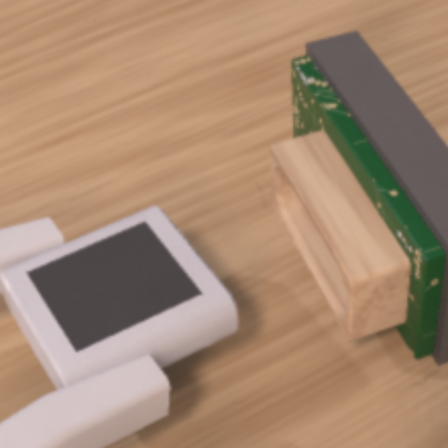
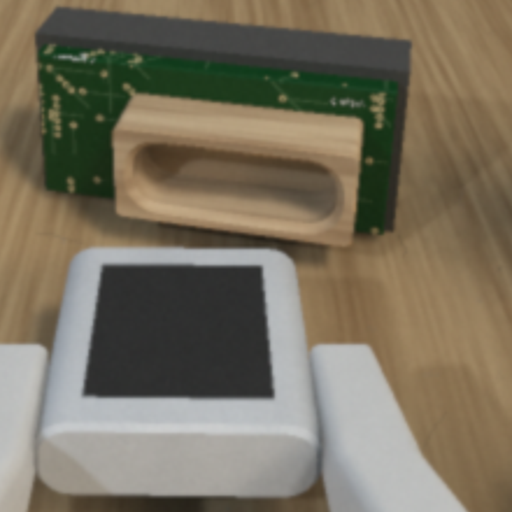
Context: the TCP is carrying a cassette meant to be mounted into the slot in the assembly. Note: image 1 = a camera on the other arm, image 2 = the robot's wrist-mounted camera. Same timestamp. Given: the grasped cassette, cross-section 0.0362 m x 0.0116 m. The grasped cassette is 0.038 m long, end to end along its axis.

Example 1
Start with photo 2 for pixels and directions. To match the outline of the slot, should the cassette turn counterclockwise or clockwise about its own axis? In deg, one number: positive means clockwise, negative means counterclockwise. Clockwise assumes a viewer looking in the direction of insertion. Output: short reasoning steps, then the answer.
Across its leading end, its midline runs from [74, 275] to [290, 277]
Matched to the slot, that would run from [74, 274] to [290, 277]
So it's rolled about 0°
Answer: 0

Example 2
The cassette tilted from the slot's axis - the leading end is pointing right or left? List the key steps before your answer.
Leading end at [182, 276]
30 mm back along its center line: [178, 416]
If it were straight, that would be at [133, 420]
The difference has a component of 42.0 px right
At about 7.58 px/mm, that's 42.0 / 7.58 = 5.5 mm
Its rear end leans asin(5.5 / 30) = 11° that way, so its leading end points left
Answer: left

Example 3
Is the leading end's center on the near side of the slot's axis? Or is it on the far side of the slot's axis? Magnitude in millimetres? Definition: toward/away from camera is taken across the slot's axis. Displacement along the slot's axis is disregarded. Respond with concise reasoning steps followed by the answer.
Photo 2: leading end at [182, 276], slot at [231, 187]
Photo 1: leading end at [195, 265], slot at [307, 240]
Let g be the gap along the axis, d the offset away from photo 2's camera, and s the offset to the right in photo 2
s ≈ -3.2 mm
In photo 2 it looks 15.7 mm out along the axis: 0.58 g + 0.81 d + 0.01 s = 15.7
In photo 1 it looks 24.2 mm out along the axis: 0.97 g + 0.23 d - 0.12 s = 24.2
Solving: g = 24.0 mm, d = 2.2 mm
Answer: far side, 2.2 mm

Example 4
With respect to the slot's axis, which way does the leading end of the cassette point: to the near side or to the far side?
far side
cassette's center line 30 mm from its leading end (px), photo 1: [68, 323]
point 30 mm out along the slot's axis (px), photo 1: [173, 282]
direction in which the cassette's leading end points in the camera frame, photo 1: [0.82, -0.38, 0.44]
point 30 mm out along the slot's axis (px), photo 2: [197, 297]
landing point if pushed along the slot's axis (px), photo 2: [211, 191]
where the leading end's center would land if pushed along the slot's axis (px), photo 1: [301, 233]
